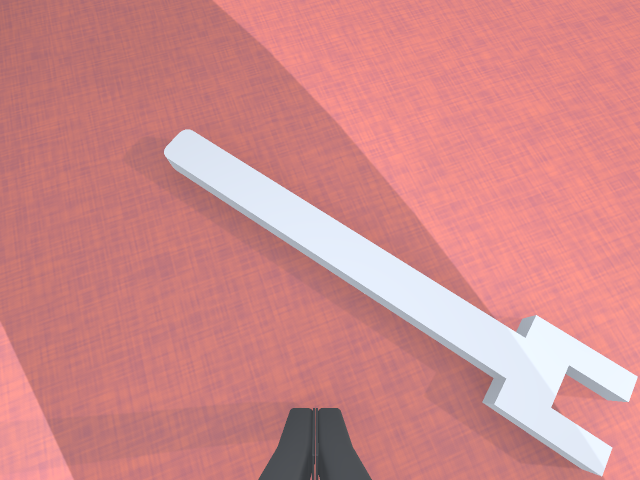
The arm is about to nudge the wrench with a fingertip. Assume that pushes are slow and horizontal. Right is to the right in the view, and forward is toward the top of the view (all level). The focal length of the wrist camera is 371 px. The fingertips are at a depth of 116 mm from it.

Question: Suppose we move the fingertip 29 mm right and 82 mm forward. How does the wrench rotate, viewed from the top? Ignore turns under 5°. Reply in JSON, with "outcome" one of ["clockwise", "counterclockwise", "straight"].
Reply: {"outcome": "clockwise"}

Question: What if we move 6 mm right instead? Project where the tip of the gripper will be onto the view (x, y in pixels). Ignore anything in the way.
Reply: (333, 423)
